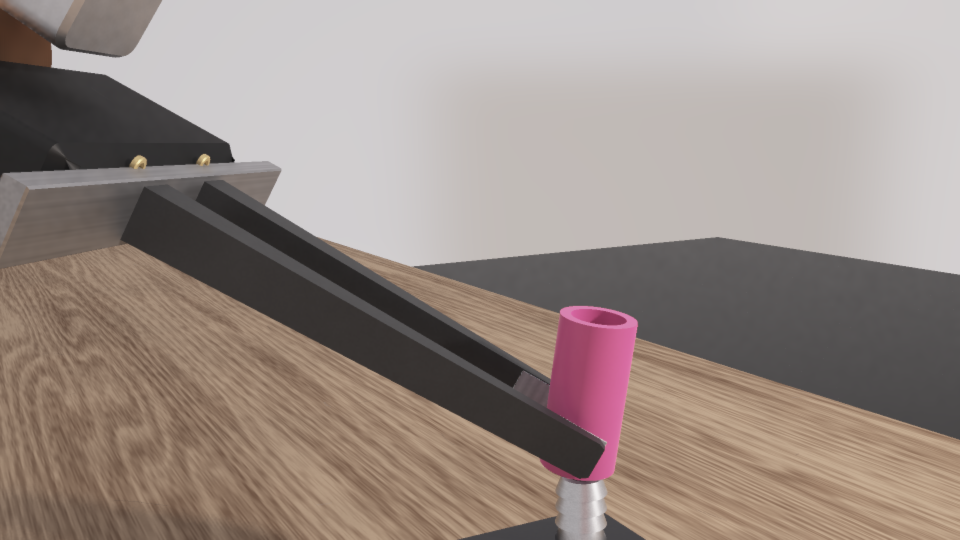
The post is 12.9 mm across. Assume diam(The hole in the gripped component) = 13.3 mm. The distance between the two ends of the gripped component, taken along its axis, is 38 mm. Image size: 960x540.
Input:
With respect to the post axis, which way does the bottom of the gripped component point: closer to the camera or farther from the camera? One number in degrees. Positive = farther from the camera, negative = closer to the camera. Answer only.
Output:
2

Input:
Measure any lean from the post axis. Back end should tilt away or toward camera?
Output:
away

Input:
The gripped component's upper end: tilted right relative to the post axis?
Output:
Yes

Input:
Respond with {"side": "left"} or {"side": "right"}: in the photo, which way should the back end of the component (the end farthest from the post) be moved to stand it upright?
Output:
{"side": "left"}

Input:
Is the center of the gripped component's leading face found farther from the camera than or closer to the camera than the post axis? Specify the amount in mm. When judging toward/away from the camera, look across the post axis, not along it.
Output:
0.9 mm closer

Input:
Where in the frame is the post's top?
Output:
[581, 476]

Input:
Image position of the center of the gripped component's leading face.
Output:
[576, 464]

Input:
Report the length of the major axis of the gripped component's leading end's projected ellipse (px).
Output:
76

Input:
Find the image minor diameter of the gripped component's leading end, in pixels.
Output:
31

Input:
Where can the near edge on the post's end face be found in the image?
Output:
[581, 484]

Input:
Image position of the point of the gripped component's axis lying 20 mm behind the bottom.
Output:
[588, 387]

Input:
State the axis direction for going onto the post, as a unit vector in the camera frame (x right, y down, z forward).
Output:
[0.00, 0.99, 0.17]

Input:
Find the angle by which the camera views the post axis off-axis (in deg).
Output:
68

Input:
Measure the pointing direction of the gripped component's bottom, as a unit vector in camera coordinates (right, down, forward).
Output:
[-0.11, 0.97, 0.22]

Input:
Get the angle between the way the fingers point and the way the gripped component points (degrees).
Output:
69

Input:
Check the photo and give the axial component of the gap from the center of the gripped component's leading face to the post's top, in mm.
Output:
3.3

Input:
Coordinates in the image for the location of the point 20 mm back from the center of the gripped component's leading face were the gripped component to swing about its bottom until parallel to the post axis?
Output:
[577, 385]

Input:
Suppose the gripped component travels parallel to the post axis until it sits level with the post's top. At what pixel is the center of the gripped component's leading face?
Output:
[576, 477]
